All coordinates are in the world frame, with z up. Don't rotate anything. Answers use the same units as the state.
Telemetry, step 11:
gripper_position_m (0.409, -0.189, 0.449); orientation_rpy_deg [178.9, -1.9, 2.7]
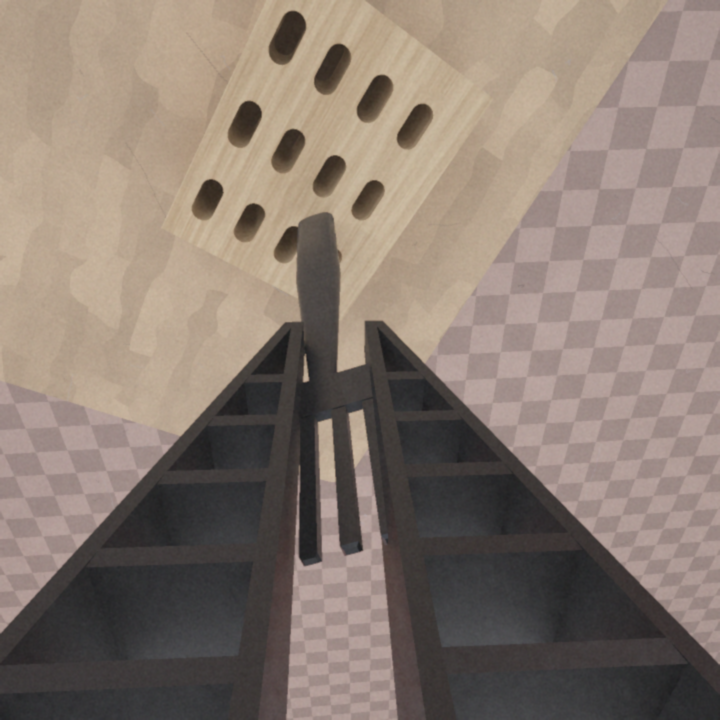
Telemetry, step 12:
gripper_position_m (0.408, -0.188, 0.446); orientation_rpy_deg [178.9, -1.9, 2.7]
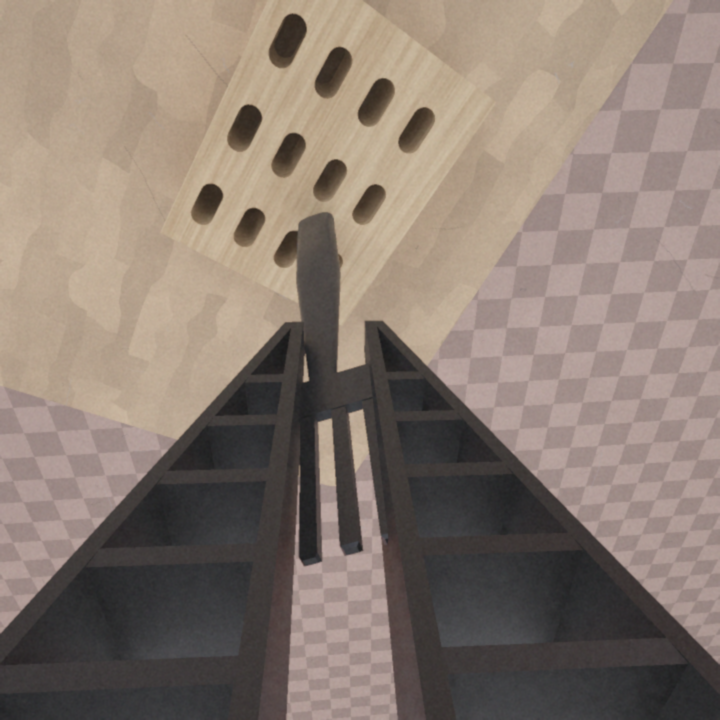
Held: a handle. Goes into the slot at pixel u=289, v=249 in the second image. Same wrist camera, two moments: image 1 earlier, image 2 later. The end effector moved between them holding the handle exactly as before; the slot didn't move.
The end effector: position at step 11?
(0.409, -0.189, 0.449)
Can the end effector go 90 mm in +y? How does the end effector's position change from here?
(0.000, 0.090, 0.000)
